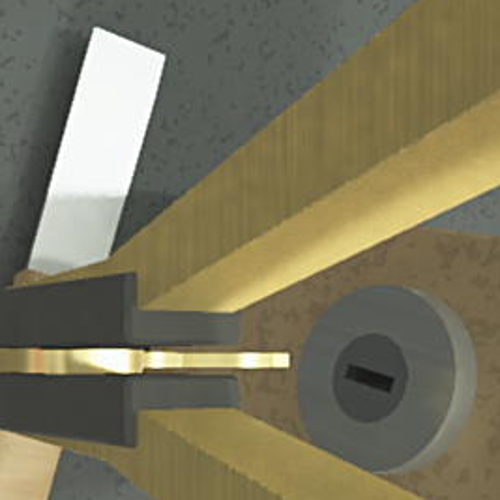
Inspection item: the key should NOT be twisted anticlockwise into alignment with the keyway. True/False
True
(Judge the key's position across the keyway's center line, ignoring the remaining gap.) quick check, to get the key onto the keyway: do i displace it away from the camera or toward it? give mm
away from the camera, 1 mm
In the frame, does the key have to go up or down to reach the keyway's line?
It has to go down in the frame.
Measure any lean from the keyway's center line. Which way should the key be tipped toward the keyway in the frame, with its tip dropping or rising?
dropping
